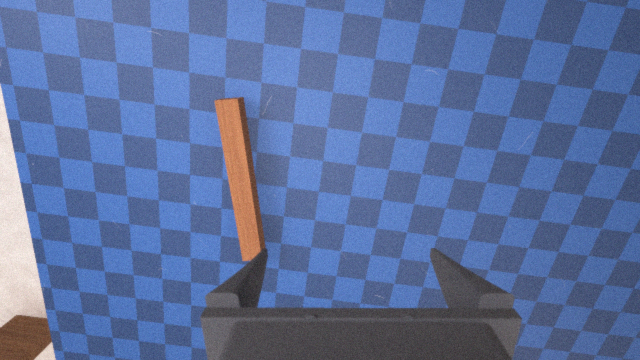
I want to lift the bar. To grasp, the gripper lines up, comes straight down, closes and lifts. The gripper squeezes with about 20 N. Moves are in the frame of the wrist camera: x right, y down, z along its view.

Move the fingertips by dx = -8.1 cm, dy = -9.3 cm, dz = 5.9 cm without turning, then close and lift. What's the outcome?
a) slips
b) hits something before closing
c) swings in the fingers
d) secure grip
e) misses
d

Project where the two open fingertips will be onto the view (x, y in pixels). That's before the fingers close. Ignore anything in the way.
(170, 107) and (290, 106)

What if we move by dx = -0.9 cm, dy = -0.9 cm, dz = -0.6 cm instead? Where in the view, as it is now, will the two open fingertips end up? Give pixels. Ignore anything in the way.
(248, 238) and (416, 237)

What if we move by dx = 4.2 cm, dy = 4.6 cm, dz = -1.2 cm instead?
(346, 348) and (523, 349)
